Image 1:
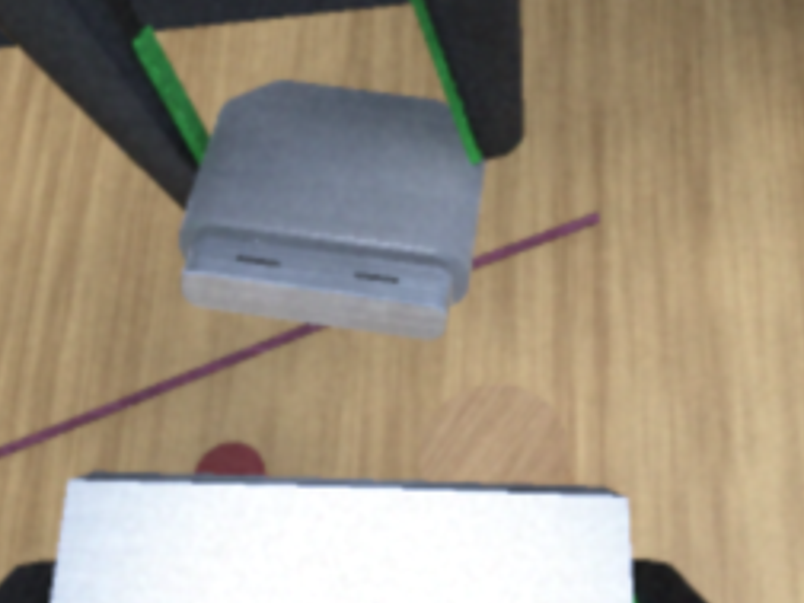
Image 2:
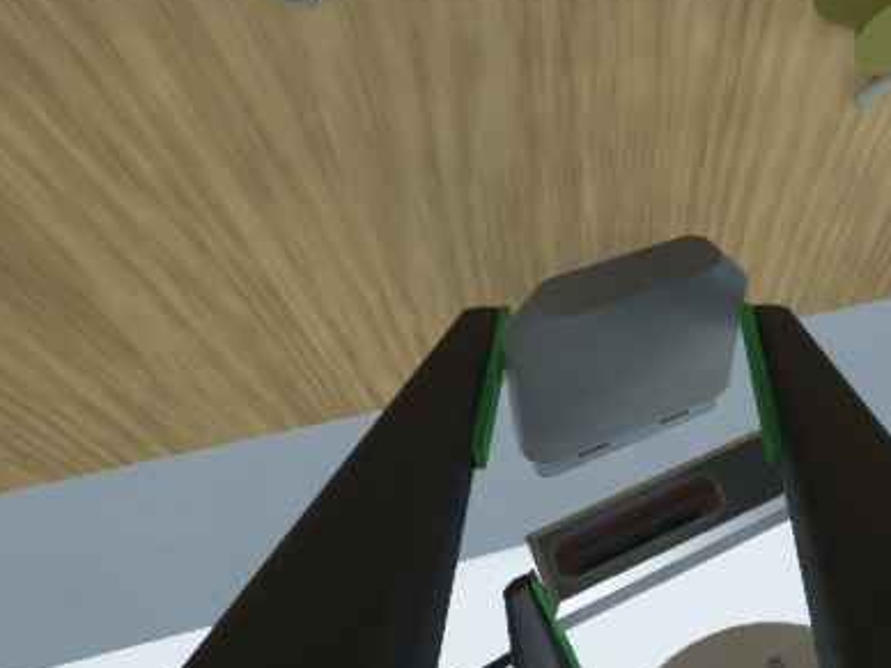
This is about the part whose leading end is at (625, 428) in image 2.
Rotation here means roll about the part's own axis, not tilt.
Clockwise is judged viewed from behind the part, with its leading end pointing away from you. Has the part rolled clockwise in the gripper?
no
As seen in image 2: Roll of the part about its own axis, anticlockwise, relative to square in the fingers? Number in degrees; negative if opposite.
26
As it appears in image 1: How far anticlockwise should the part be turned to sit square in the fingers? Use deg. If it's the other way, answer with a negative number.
26
